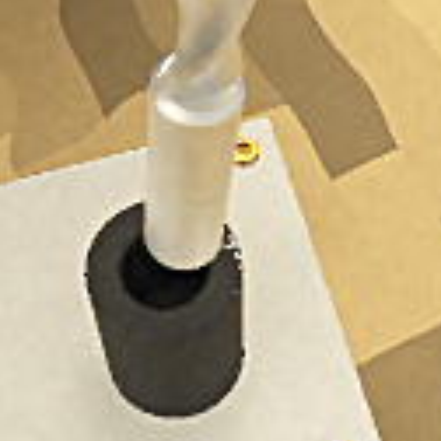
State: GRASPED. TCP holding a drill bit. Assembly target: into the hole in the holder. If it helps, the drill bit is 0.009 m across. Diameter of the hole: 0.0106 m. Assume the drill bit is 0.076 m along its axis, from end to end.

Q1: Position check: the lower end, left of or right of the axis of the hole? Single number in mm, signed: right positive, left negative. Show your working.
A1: Lower end at (183, 237), hole at (164, 266)
Gap along the axis ≈ 10.0 mm
Pushed straight in, it lands at (186, 272)
Its miss has a component of 22.1 px right
Scale that way ≈ 8.3 px/mm
Offset = 22.1 / 8.3 = 2.7 mm
Answer: 2.7
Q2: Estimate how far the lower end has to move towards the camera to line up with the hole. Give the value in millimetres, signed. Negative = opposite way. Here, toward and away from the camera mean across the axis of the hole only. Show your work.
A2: Lower end at (183, 237), hole at (164, 266)
Gap along the axis ≈ 10.0 mm
Pushed straight in, it lands at (186, 272)
Its miss has a component of 8.2 px closer to the camera
Scale that way ≈ 7.53 px/mm
Offset = 8.2 / 7.53 = 1.1 mm
Answer: -1.1
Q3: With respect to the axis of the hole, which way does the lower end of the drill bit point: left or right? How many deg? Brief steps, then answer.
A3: Lower end at (183, 237)
30 mm back along its center line: (196, 102)
If it were straight, that would be at (169, 102)
The difference has a component of 26.8 px right
At about 10.54 px/mm, that's 26.8 / 10.54 = 2.5 mm
Its top leans asin(2.5 / 30) = 5° that way, so its lower end points left
Answer: 5° left
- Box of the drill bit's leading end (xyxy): [152, 209, 214, 265]
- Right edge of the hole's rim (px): (207, 261)
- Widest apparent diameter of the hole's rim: 88 px
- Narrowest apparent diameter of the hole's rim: 79 px
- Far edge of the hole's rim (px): (159, 228)
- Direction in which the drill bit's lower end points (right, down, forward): [-0.13, 0.44, 0.89]
